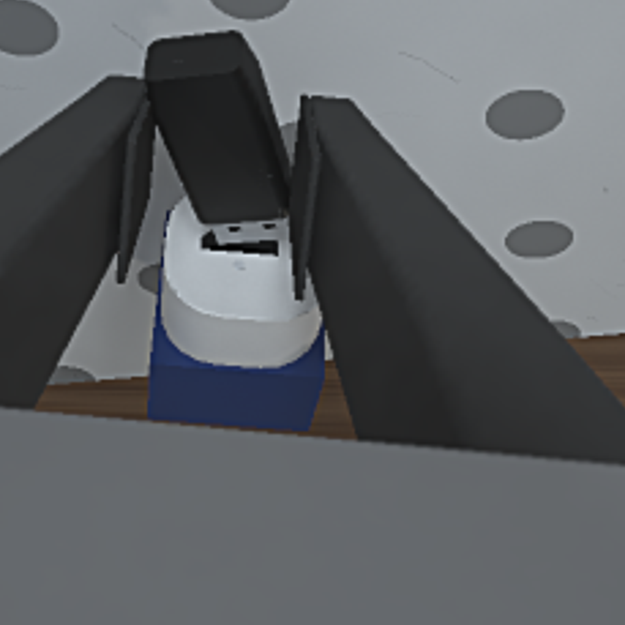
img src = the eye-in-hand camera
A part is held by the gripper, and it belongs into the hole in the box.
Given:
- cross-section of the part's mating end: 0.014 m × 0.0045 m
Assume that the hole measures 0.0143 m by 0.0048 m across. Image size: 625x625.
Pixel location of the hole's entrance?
(240, 241)
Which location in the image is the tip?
(258, 231)
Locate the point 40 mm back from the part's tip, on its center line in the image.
(200, 76)
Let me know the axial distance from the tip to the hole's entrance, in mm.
8 mm
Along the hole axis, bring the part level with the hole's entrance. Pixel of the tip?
(254, 255)
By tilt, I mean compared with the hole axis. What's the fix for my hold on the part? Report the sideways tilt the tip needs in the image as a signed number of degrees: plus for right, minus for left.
-17.9°
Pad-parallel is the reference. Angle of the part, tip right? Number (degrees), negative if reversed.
17.5
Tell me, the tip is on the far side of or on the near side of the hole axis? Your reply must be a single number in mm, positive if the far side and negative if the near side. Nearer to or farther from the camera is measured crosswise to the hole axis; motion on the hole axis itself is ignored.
-2
